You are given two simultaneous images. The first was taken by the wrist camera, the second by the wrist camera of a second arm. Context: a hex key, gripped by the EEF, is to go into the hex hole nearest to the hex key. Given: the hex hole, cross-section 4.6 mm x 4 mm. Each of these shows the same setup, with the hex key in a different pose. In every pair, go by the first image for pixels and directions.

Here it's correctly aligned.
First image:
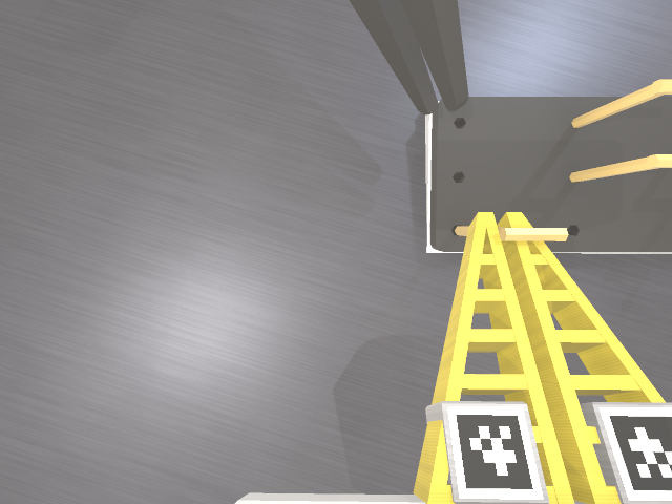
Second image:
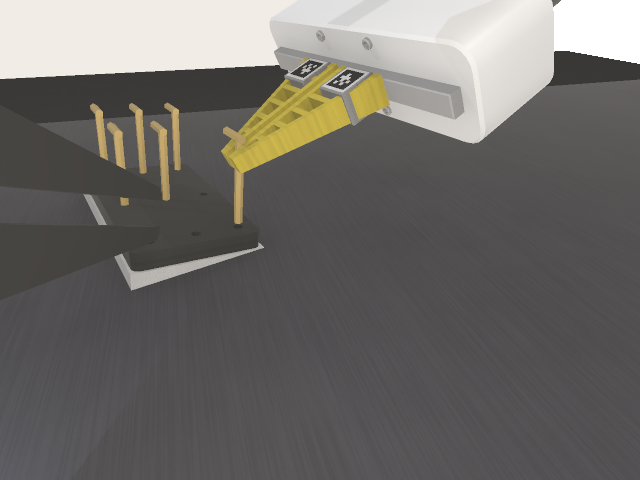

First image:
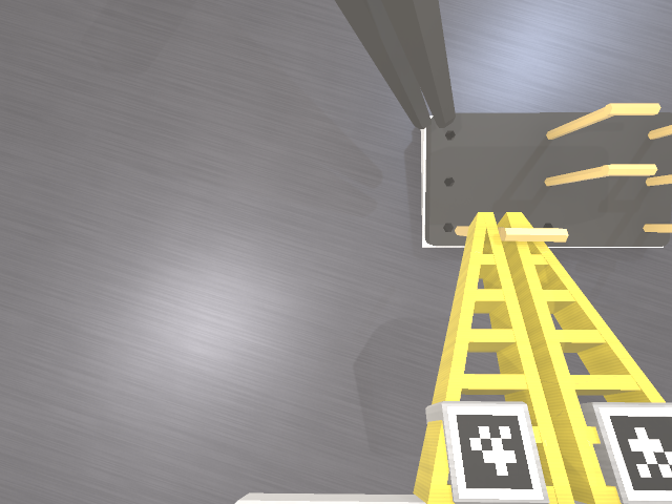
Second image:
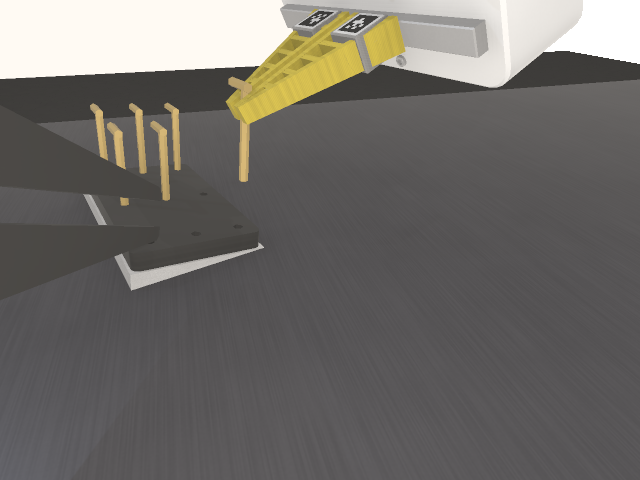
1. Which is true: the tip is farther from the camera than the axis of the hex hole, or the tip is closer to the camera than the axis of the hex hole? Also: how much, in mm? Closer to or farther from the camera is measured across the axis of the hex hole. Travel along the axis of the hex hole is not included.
3 mm closer

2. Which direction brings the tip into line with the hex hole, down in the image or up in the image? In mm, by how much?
1 mm up

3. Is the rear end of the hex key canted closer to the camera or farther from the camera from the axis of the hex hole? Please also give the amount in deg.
0.0 degrees

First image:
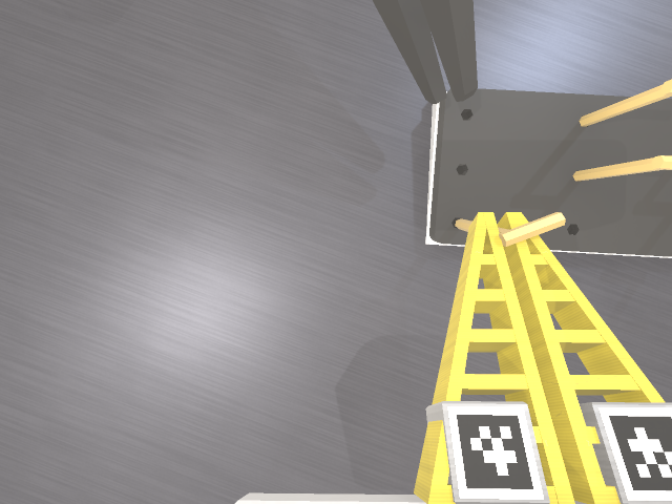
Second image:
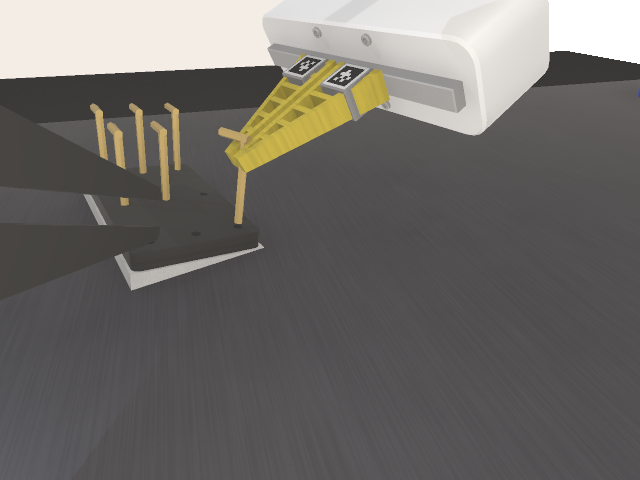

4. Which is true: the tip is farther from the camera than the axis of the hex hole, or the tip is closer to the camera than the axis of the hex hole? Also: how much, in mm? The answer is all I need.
0 mm

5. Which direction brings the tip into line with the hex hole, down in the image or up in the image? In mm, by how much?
0 mm
